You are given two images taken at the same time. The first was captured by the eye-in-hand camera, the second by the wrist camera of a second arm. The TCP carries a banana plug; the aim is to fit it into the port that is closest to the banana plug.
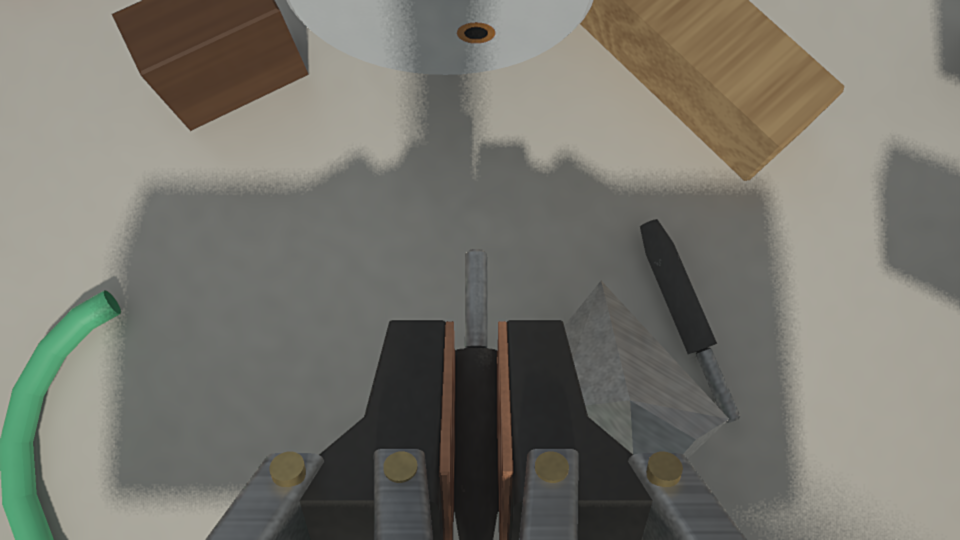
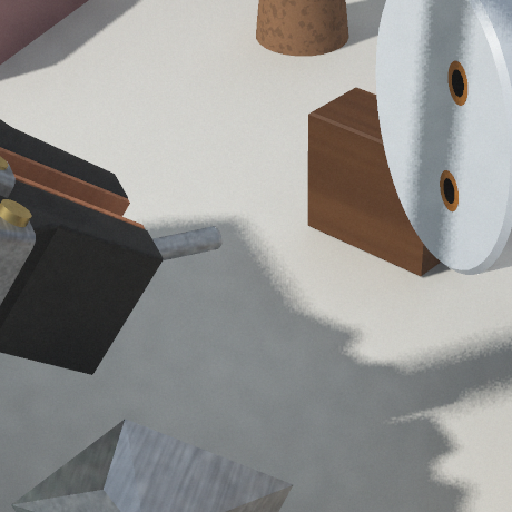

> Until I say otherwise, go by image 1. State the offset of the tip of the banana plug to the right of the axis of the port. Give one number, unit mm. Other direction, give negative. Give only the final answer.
0.0
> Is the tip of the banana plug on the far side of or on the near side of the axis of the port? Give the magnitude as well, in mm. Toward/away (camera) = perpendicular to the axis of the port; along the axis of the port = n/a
0.3 mm to the near side
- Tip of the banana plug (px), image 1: [476, 250]
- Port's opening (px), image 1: [476, 33]
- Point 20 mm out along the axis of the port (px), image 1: [476, 127]
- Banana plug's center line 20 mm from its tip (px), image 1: [476, 361]
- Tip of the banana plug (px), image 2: [219, 236]
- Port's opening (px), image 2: [449, 190]
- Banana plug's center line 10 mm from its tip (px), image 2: [163, 248]
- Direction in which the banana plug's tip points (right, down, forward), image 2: [0.92, -0.24, 0.30]
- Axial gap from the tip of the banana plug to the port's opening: 44.2 mm
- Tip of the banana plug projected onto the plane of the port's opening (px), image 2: [449, 189]
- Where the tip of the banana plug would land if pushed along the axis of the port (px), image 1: [476, 32]
